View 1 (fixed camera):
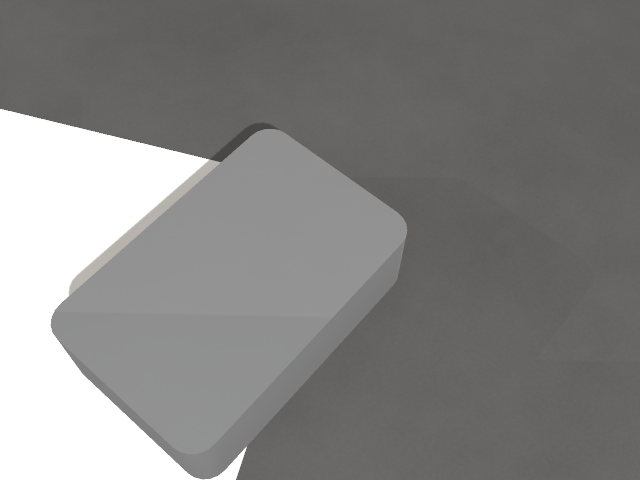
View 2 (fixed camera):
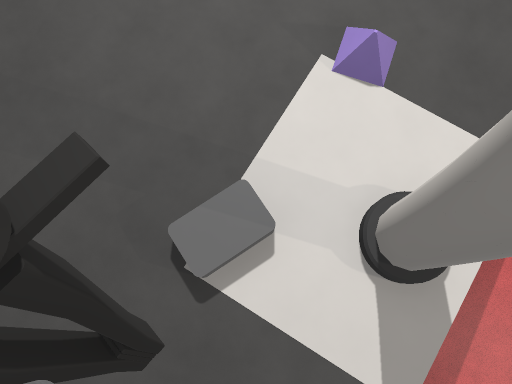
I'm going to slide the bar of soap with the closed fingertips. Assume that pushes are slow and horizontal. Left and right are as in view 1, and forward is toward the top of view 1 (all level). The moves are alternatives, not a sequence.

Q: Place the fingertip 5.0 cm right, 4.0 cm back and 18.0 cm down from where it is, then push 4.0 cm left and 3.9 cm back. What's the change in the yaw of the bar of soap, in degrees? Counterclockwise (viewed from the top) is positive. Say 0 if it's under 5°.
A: 0

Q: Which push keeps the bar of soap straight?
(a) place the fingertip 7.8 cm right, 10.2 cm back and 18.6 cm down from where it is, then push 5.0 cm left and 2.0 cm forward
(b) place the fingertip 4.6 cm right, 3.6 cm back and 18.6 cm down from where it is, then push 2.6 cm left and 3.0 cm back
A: (b)

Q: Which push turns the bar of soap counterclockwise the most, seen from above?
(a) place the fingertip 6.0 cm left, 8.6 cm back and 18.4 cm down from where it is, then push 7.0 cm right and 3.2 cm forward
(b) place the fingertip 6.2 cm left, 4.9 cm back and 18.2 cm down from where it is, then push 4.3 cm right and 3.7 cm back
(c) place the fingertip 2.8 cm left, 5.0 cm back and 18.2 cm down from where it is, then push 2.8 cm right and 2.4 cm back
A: (b)

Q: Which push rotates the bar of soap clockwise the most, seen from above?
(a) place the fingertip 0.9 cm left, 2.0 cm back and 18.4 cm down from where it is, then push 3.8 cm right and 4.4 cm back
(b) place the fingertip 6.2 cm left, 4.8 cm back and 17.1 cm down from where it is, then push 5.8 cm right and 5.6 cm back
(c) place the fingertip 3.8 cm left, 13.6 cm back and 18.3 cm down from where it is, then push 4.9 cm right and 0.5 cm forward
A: (a)

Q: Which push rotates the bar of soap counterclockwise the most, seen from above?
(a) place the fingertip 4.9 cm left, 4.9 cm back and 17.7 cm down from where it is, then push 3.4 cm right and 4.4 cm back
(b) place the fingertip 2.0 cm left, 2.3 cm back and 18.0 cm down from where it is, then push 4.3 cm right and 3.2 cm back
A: (a)

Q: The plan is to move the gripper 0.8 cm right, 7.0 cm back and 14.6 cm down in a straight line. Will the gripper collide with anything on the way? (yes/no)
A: no
